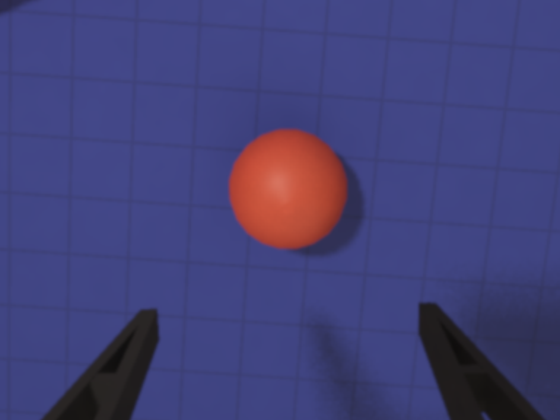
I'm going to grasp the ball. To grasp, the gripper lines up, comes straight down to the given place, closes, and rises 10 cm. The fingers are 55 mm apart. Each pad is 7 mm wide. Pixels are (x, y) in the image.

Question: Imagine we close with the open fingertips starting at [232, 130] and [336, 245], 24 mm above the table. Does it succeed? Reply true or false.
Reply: true
